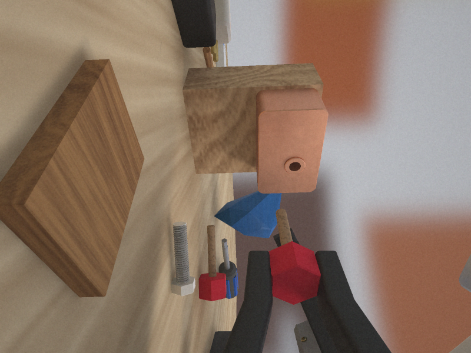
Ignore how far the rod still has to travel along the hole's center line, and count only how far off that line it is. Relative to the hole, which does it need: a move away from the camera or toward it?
toward

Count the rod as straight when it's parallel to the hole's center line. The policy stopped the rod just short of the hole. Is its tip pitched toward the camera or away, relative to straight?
Its tip is pitched away from the camera.

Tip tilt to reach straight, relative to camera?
13° toward the camera.

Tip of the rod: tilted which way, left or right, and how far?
2° to the left

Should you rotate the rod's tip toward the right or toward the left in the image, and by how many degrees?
Toward the right, 2°

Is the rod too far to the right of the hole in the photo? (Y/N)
N
